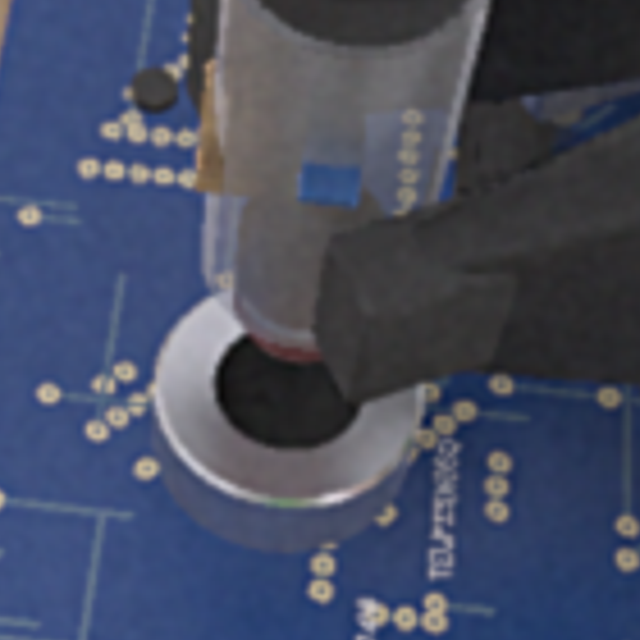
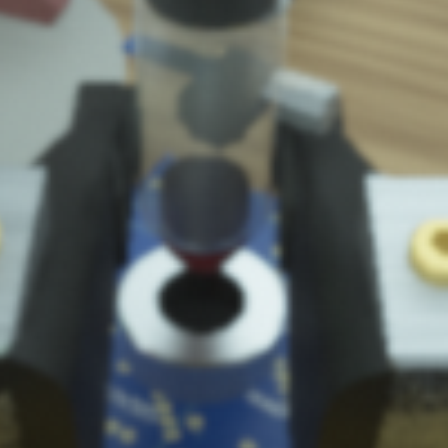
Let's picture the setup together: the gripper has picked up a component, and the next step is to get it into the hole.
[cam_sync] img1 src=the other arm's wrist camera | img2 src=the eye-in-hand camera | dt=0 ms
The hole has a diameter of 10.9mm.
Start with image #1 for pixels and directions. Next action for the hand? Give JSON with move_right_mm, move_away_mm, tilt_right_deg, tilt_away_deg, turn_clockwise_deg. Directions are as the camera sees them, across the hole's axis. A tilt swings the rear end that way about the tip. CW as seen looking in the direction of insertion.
{"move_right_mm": 0.0, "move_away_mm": 0.0, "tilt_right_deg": 0, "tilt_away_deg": 0, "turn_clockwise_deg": 0}
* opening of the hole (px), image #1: (289, 385)
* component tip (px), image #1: (301, 314)
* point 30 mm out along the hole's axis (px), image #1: (333, 112)
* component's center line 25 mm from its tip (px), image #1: (342, 64)
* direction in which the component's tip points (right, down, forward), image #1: [0.00, 0.49, 0.87]
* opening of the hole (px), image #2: (201, 299)
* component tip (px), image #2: (203, 246)
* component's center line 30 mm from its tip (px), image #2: (210, 20)
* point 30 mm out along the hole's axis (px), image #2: (208, 97)
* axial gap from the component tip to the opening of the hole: 9.1 mm
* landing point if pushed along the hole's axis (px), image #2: (201, 299)
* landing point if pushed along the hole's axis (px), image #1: (289, 385)
